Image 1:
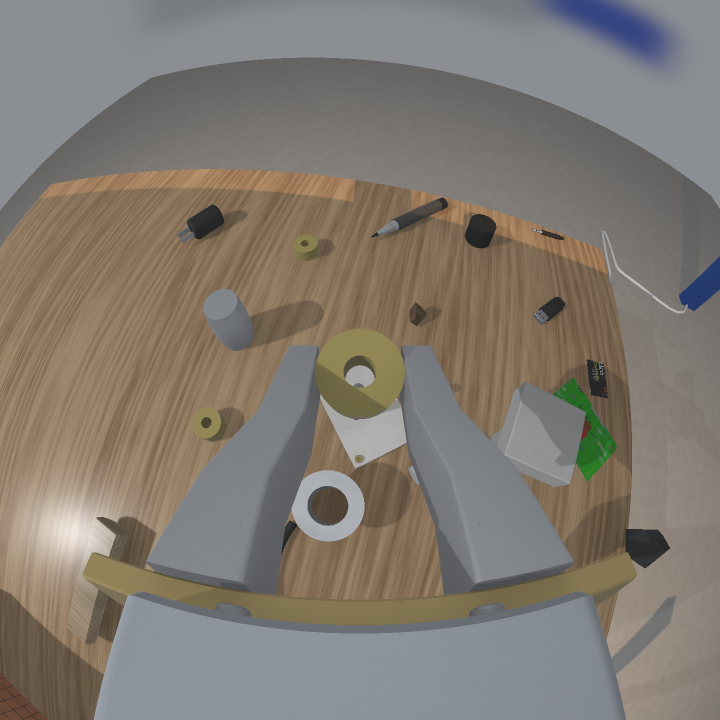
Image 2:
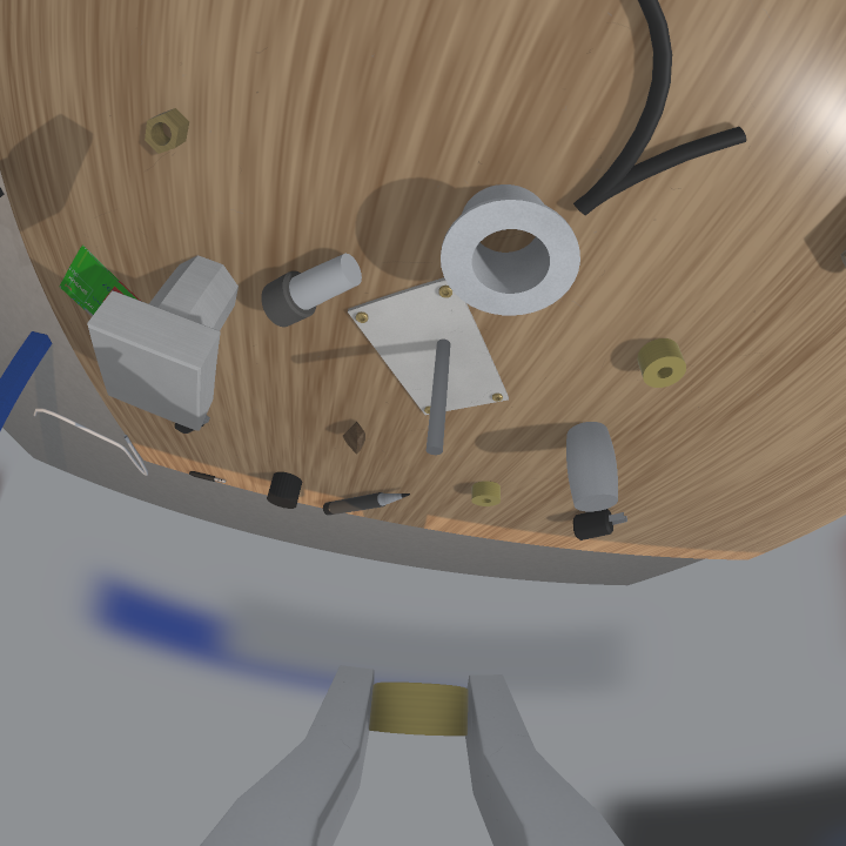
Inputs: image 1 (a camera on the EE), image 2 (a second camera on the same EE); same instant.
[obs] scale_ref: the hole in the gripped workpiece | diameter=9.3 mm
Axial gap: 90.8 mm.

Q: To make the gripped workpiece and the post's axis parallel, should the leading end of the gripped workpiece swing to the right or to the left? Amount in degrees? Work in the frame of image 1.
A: left, 1 deg
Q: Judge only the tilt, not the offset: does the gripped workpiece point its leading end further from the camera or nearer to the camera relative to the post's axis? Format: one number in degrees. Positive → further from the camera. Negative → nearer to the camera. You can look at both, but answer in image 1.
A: 12
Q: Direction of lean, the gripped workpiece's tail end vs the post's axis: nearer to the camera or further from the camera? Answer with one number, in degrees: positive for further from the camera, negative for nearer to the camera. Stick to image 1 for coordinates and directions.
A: -12
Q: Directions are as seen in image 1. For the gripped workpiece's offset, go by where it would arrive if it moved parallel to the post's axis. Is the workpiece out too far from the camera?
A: No
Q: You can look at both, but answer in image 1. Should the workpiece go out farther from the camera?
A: Yes
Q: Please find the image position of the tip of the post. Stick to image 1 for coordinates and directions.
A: (358, 388)
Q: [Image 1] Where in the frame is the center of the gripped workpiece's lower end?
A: (360, 379)
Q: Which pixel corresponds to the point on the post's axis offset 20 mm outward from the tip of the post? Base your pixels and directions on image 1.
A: (359, 376)
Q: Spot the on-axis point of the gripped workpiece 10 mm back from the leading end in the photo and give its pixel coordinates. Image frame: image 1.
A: (360, 373)
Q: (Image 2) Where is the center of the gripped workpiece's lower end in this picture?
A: (420, 688)
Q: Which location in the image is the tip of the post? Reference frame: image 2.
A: (434, 450)
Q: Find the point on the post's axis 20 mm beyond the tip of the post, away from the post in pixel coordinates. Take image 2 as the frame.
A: (430, 495)
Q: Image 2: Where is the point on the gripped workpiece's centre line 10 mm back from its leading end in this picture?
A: (418, 722)
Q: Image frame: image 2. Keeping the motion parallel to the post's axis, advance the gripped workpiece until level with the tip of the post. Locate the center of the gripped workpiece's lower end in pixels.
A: (445, 410)
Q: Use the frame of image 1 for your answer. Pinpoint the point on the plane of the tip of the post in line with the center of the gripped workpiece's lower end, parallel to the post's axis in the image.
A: (355, 437)
